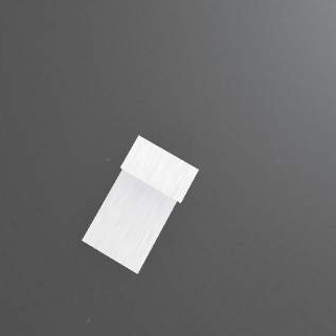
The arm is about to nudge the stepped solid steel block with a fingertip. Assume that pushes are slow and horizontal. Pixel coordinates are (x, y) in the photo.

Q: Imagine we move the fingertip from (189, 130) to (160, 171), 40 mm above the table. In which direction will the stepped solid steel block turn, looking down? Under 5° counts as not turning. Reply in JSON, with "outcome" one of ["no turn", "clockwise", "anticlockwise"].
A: {"outcome": "no turn"}
